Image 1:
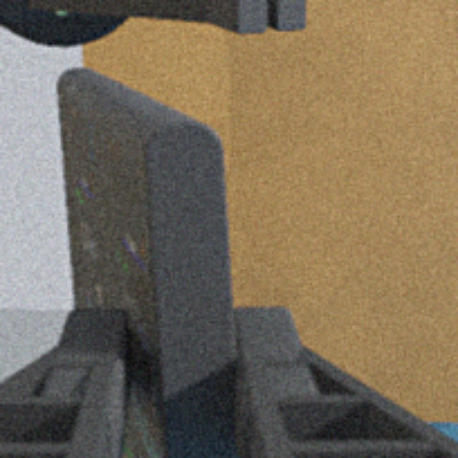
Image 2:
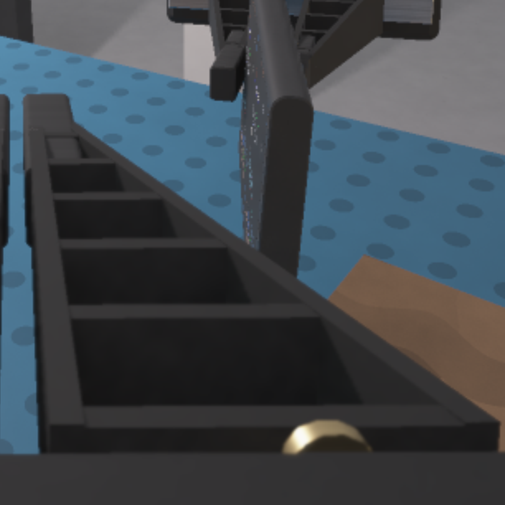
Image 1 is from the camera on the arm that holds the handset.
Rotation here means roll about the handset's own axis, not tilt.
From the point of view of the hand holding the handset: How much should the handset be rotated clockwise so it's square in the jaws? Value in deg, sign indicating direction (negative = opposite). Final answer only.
3.4
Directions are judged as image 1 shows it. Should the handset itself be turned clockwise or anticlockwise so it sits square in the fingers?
Clockwise
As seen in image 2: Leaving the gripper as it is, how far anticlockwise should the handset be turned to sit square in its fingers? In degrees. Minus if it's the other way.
3.4
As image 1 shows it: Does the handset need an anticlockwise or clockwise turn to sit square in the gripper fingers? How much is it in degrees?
Clockwise, 3.4 deg
